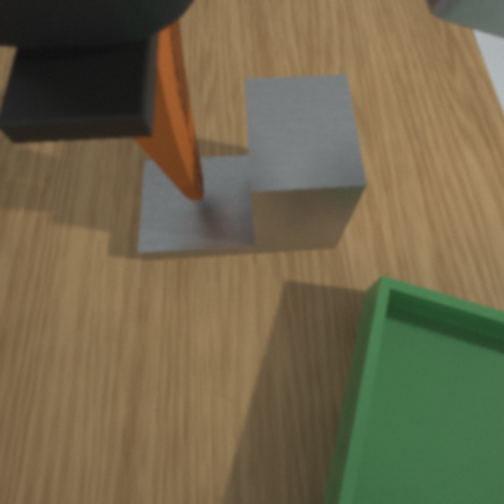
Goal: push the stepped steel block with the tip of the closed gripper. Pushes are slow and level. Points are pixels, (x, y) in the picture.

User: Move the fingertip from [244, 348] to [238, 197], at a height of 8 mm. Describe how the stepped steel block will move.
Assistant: It slides, and turns clockwise by about 35° (seen from above).
